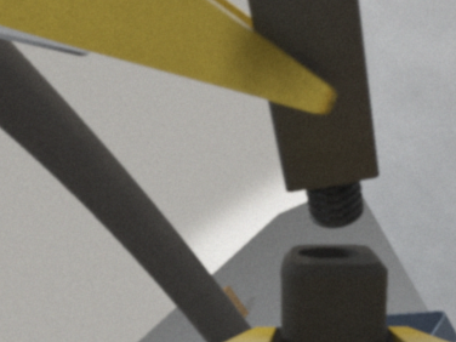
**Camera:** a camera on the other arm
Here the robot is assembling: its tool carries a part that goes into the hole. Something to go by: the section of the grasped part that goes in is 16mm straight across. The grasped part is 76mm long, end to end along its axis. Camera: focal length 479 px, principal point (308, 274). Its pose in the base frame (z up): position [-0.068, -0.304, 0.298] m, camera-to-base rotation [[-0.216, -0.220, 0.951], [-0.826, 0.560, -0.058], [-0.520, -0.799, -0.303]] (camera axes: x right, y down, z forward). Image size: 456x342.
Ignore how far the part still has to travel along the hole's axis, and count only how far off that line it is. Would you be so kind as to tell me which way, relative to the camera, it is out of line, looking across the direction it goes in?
Away from the camera
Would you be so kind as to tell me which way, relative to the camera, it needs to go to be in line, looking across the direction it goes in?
Toward the camera
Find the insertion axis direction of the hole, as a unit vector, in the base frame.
[0.00, 0.53, -0.85]
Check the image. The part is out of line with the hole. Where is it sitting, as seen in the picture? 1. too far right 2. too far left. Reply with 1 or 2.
1
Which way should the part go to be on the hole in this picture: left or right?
left
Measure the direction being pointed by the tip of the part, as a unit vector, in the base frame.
[0.43, 0.23, -0.87]
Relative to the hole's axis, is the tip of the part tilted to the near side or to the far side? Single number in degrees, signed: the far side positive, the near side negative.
29
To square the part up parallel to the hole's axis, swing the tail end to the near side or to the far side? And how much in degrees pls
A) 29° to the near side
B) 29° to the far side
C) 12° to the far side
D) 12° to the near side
B
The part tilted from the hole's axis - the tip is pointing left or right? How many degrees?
8° right
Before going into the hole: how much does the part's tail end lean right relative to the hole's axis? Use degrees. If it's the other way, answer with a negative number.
-8
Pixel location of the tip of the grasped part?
(337, 213)
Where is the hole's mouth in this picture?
(328, 252)
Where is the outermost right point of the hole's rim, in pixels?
(359, 252)
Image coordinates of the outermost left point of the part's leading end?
(312, 216)
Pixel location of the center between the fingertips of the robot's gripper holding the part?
(352, 109)
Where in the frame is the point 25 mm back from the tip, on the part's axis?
(324, 132)
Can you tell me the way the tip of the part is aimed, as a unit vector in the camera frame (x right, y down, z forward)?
[0.17, 0.73, 0.66]
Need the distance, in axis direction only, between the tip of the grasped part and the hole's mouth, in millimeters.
10
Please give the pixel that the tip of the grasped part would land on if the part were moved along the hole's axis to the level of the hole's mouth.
(336, 248)
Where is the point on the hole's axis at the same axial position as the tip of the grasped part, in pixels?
(328, 215)
